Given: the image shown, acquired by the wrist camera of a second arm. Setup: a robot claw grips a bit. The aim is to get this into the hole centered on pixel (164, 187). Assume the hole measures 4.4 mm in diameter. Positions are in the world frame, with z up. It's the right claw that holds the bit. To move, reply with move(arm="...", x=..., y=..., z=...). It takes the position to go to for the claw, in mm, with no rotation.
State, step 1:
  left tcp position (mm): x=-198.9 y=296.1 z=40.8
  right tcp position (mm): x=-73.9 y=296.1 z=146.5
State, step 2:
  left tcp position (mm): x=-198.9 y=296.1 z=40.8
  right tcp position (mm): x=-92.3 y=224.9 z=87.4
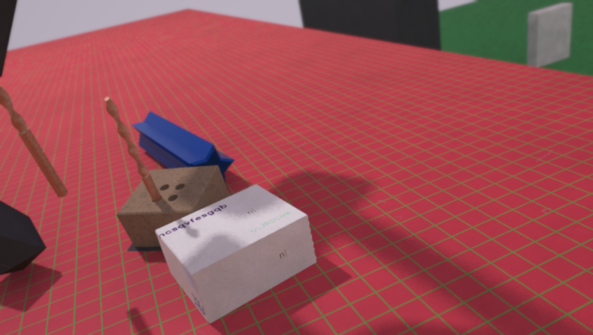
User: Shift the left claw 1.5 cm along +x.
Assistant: move(arm="left", x=-183.9, y=296.1, z=40.8)
